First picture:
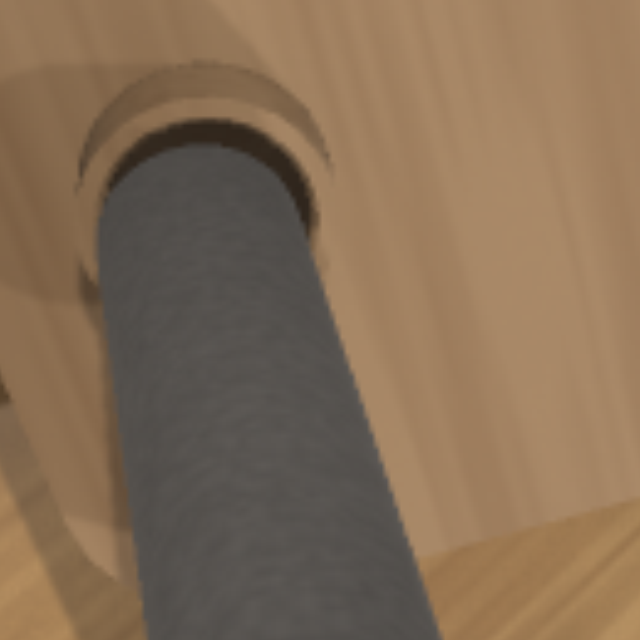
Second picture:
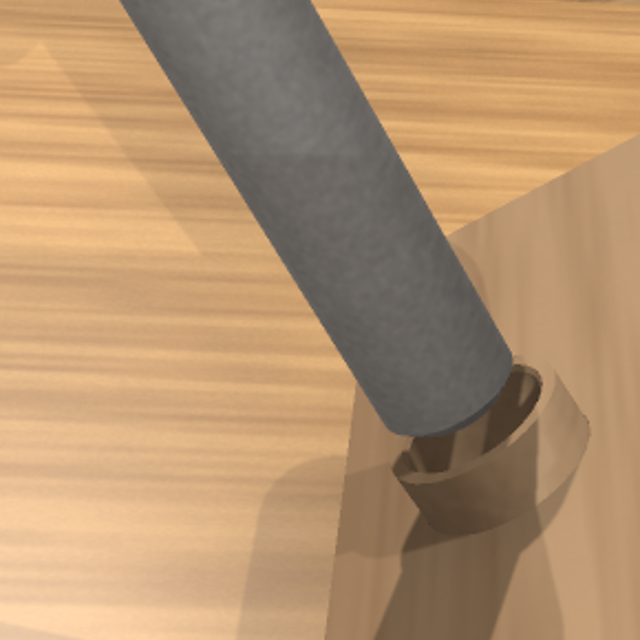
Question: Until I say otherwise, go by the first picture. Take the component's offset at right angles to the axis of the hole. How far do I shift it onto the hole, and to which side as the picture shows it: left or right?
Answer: 0.8 mm to the right
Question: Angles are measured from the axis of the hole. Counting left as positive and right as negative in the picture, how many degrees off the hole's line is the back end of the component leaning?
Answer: -5°
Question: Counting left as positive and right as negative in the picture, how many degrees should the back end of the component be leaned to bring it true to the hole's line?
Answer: 5°
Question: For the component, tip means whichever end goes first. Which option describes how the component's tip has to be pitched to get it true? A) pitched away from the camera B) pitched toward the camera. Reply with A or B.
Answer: A
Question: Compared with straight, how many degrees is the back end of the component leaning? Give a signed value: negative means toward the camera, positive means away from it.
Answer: +2°
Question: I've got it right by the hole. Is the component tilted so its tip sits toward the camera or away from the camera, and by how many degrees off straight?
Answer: Tip toward the camera, 2°
